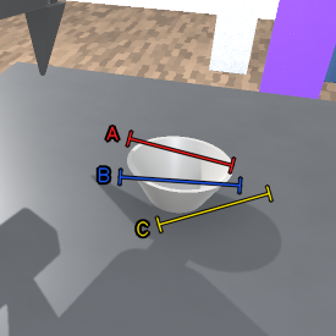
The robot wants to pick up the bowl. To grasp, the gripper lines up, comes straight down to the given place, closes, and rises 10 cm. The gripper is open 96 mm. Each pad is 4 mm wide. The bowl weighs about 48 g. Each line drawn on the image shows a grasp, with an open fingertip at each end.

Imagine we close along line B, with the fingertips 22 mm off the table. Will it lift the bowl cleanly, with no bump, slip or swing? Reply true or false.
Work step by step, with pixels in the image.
Open fingertips: (120, 177) and (239, 185)
Way in: clear.
The fingers overlap it by 12 mm from their tips.
Width at the pads: 83 mm
Once gripped, the pads press on it head-on.
Weight: about 48 g
Center of mass: (177, 180), 10 mm horizontally from the middle of where it's gripped
The pads can hold that.
Answer: true
